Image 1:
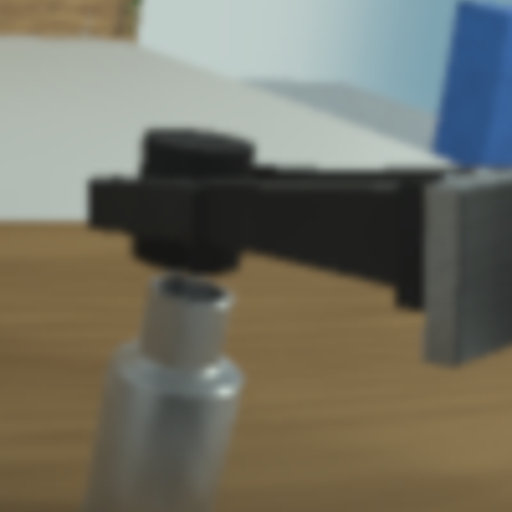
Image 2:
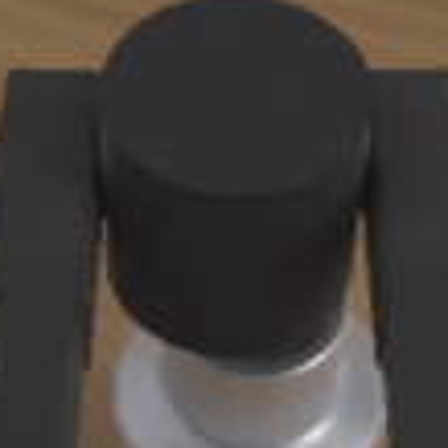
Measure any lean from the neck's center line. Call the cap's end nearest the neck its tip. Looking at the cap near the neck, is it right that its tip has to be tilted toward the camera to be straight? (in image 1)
No
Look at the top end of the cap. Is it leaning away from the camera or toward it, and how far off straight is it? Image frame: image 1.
Away from the camera, 2 degrees
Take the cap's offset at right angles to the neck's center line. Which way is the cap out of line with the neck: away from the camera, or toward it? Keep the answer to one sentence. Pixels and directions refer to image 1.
It is out of line toward the camera.
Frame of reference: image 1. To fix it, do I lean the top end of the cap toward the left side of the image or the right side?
Right side
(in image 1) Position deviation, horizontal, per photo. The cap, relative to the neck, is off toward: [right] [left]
Left
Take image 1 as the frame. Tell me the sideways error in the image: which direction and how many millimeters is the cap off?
Left, 2 mm
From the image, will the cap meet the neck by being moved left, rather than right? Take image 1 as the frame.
No
